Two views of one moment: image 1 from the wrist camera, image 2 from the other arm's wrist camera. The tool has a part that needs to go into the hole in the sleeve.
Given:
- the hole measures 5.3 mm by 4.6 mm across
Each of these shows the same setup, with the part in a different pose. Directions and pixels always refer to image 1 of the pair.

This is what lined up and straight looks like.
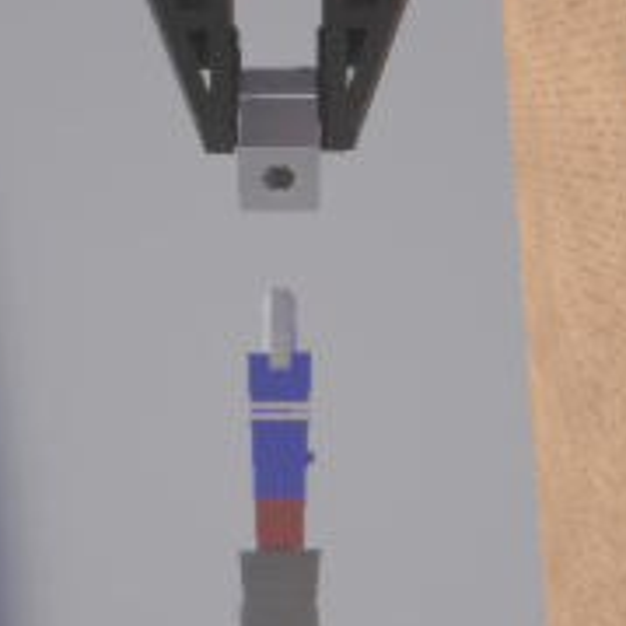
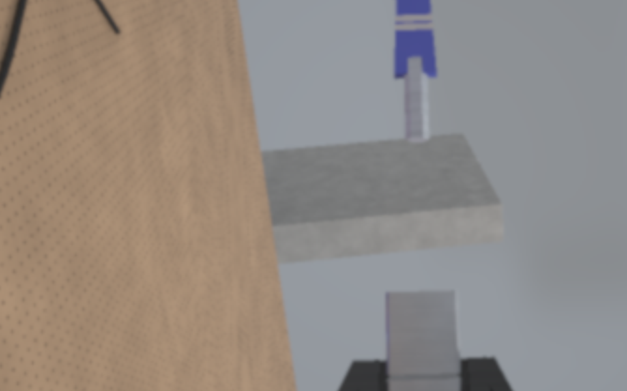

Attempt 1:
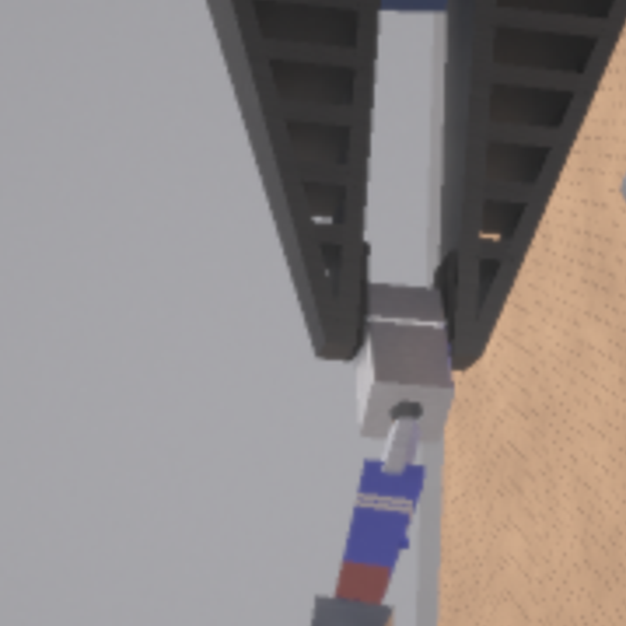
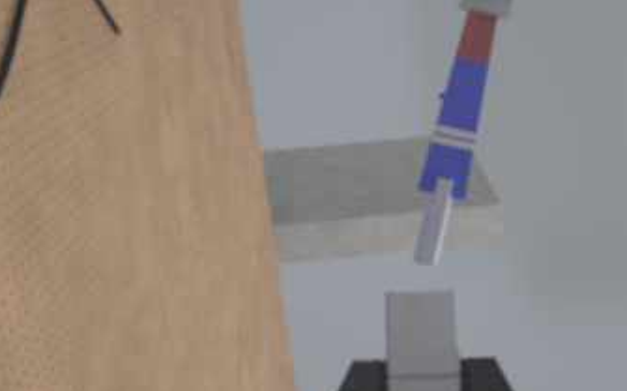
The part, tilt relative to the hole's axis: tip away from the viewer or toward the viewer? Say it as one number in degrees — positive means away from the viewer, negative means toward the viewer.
19
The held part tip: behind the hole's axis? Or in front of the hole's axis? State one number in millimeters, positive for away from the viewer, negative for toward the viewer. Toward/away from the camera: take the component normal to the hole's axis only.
-2
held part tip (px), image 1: x=406, y=429
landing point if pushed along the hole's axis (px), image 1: x=404, y=404

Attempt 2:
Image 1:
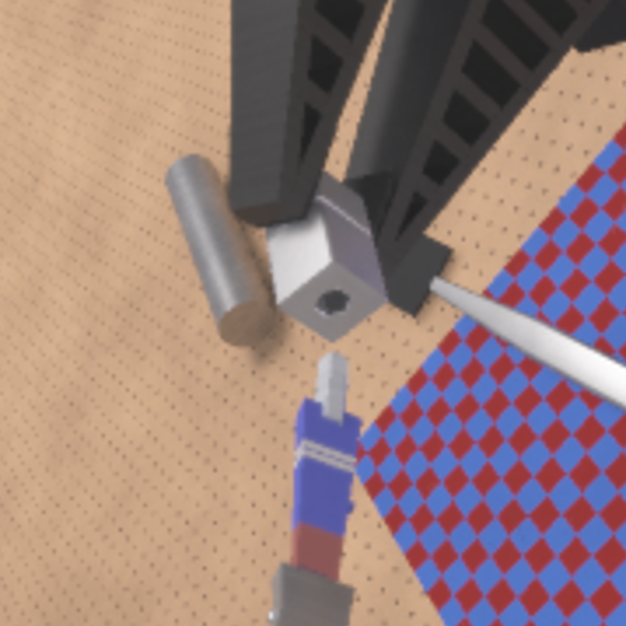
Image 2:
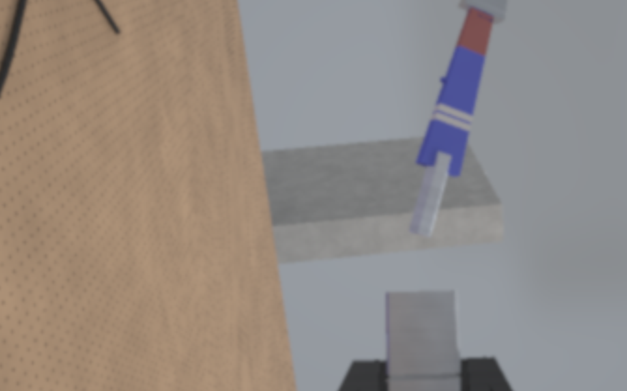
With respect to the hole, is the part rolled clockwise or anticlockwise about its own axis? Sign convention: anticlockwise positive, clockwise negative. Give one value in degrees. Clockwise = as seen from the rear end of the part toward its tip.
24
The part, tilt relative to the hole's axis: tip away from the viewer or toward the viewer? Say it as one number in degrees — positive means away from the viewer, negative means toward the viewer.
15
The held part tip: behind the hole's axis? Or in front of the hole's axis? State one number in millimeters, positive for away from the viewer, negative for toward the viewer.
1
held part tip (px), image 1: x=334, y=363
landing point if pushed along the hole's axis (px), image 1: x=323, y=311

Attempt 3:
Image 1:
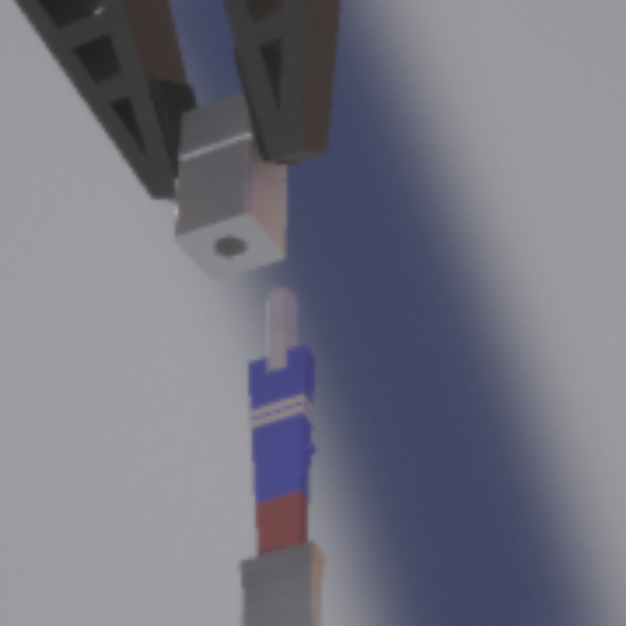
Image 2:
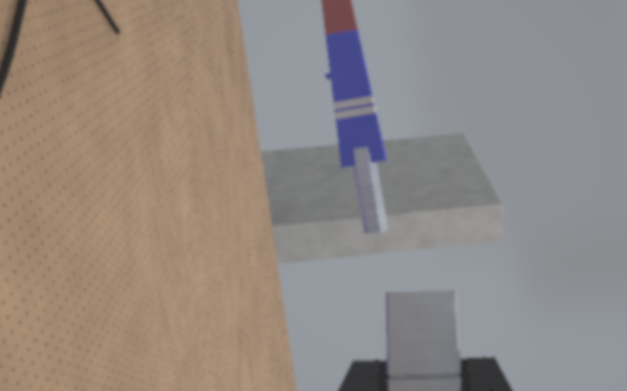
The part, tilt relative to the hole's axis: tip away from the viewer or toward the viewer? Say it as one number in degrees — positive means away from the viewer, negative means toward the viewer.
16
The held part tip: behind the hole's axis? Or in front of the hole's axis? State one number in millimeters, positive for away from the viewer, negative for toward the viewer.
-4
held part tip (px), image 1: x=281, y=298
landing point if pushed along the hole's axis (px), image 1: x=281, y=233
